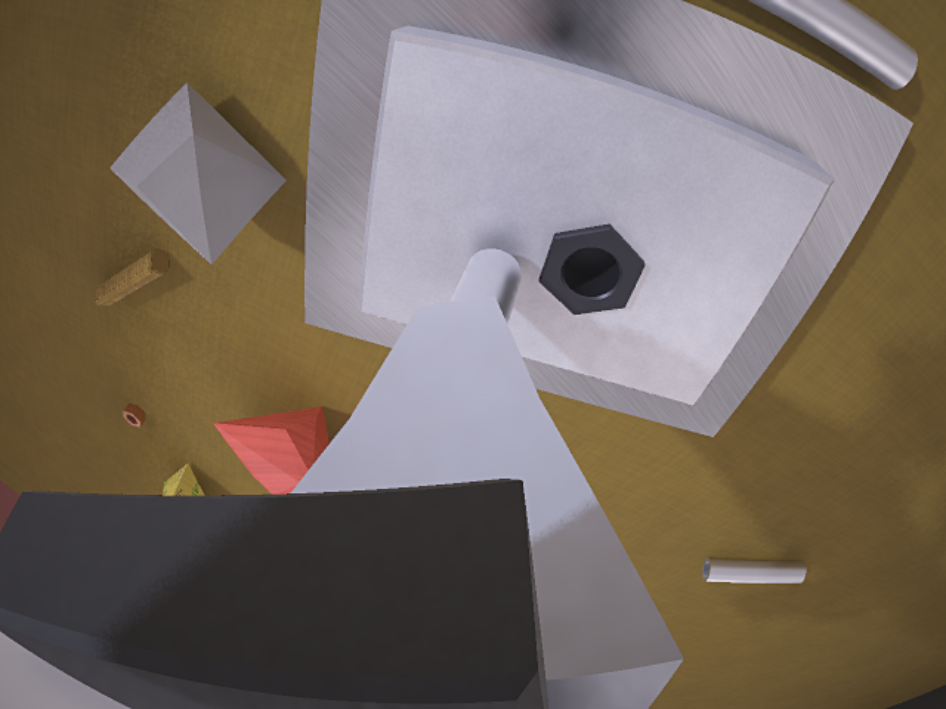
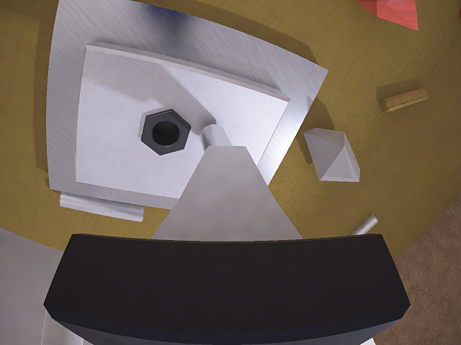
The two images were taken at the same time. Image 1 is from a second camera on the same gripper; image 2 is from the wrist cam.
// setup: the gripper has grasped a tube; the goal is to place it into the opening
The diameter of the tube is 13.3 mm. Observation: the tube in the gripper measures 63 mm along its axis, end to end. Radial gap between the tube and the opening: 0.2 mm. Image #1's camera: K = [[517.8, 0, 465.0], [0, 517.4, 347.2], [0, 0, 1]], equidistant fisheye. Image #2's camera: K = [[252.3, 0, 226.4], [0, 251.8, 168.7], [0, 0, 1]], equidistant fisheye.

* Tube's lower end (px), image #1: [494, 272]
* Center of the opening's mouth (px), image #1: [591, 274]
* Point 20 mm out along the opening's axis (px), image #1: [591, 325]
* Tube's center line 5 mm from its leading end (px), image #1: [490, 284]
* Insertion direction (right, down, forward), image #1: [0.19, -0.64, 0.75]
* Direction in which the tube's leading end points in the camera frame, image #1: [0.25, -0.64, 0.73]
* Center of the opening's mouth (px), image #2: [165, 134]
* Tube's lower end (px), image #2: [212, 136]
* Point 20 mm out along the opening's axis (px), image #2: [165, 156]
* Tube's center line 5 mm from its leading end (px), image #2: [214, 141]
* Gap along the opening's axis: 2.5 mm
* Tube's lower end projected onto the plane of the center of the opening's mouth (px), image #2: [211, 133]
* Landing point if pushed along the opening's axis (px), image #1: [495, 267]
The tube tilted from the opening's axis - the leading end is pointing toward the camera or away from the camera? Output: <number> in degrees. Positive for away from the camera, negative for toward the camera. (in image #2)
-0.3
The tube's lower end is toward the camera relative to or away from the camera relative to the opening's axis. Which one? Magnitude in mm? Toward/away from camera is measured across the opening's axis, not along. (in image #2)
Away, 3.5 mm
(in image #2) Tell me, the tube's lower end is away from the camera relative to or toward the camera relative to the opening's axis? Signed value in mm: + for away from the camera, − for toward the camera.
3.5
